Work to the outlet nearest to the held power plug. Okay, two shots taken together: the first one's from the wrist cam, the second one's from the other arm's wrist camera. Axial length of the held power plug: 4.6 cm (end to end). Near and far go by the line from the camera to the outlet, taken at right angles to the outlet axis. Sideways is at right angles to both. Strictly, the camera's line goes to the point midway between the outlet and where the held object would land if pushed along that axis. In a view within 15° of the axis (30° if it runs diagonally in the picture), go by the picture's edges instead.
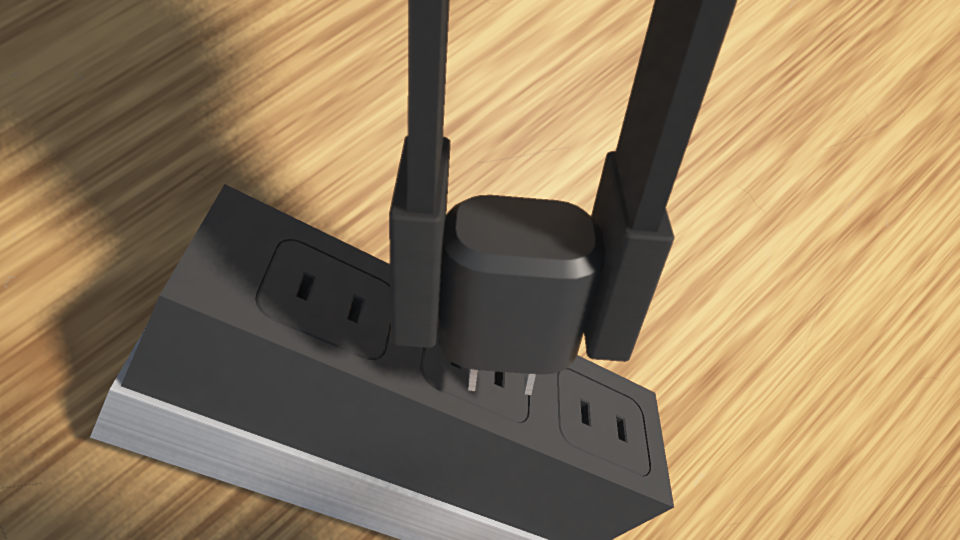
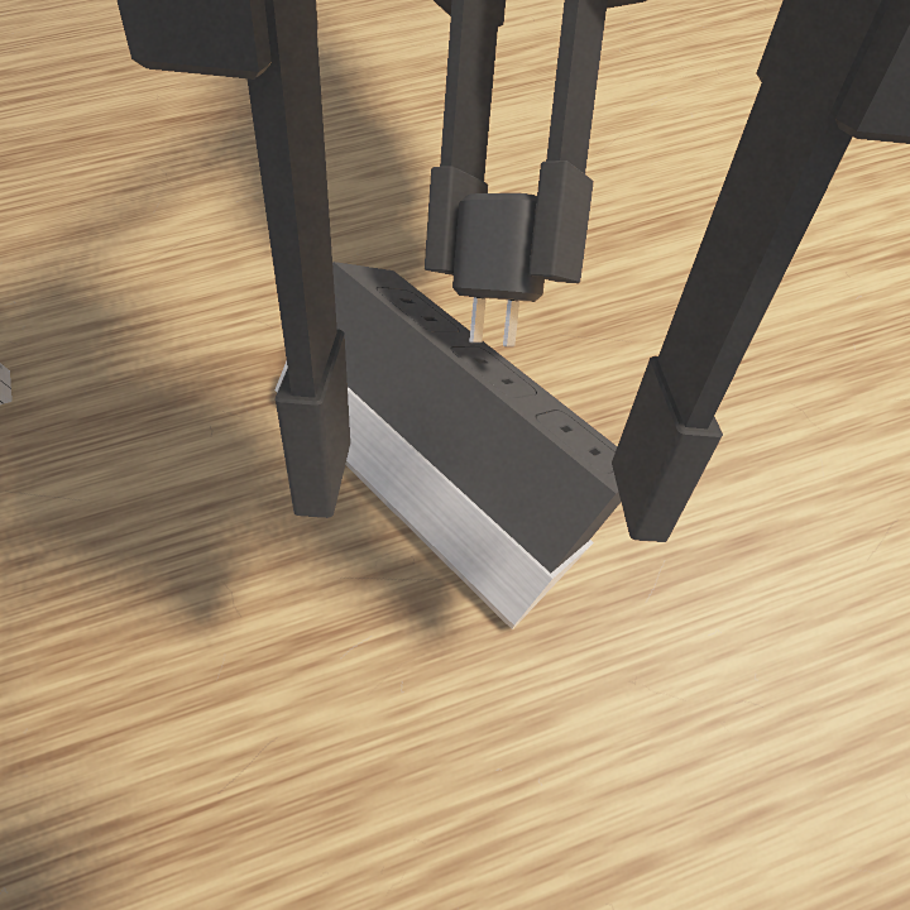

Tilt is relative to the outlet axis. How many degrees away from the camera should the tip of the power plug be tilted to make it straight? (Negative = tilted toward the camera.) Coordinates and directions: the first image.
-16°

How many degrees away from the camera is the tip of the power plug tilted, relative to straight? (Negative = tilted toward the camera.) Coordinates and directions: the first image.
16°

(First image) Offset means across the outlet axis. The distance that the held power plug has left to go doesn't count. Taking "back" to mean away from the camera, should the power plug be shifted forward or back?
back

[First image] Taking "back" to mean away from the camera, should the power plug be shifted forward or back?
back

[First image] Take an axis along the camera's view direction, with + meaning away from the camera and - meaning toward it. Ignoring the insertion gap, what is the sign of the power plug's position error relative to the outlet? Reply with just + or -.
-

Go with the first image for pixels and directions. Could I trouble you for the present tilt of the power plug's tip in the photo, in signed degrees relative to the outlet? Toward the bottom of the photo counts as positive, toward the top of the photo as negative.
+23°

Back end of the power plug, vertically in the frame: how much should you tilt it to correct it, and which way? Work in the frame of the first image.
23°, down

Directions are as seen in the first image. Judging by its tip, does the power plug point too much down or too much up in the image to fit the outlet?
down

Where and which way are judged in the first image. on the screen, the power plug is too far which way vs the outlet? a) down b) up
a
